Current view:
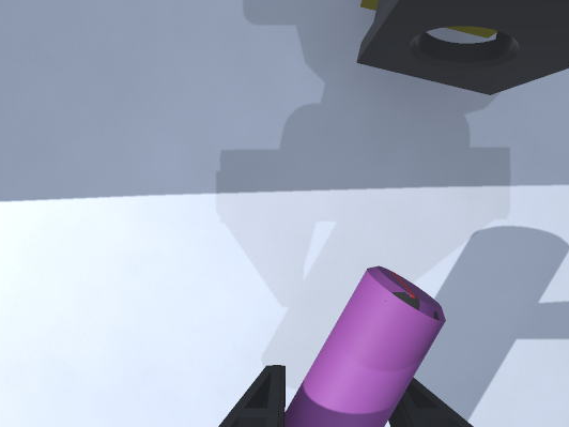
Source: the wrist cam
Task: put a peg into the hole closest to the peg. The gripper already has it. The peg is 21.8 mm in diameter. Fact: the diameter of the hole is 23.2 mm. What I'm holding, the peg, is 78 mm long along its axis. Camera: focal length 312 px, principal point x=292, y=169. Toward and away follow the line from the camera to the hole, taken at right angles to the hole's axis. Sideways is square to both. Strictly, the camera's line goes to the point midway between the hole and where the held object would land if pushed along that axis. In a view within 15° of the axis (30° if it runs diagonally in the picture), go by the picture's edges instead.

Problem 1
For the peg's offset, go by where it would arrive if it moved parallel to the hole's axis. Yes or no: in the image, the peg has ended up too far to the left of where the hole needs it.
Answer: No
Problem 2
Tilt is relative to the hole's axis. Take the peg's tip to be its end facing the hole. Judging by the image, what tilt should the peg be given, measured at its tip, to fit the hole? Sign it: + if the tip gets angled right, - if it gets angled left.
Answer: -15°
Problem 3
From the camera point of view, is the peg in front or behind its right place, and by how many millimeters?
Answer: In front, 2.1 mm
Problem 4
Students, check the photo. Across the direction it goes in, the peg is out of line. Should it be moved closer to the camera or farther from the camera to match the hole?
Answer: Farther
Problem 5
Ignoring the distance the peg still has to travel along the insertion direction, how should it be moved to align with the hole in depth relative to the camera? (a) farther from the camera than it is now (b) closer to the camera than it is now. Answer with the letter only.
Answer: a
